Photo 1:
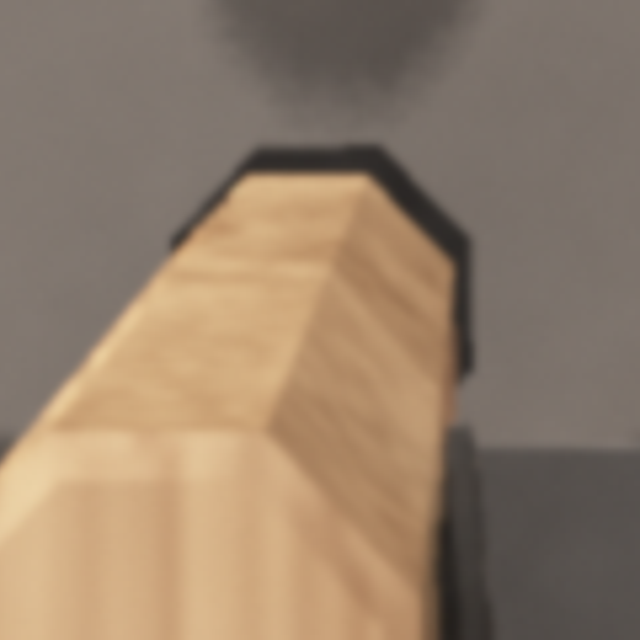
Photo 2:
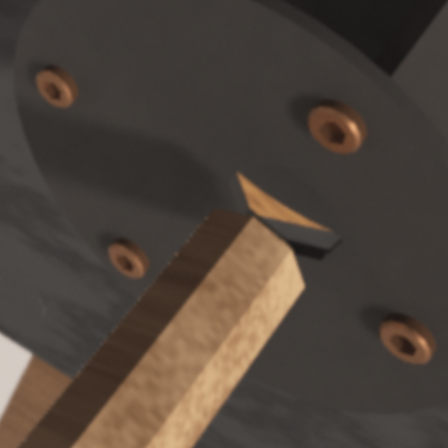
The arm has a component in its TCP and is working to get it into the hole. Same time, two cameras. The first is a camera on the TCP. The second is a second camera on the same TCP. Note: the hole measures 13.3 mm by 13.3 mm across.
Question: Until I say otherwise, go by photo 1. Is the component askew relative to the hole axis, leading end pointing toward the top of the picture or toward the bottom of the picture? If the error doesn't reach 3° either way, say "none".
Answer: none
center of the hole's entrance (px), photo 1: [321, 304]
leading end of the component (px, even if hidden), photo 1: [310, 327]
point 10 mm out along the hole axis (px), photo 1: [307, 338]
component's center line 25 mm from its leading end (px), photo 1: [269, 431]
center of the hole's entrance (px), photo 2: [283, 210]
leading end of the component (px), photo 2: [253, 250]
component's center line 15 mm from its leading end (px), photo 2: [181, 345]
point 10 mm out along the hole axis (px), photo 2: [239, 268]
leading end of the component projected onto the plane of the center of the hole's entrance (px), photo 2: [283, 210]
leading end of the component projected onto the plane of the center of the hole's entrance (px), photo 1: [320, 305]
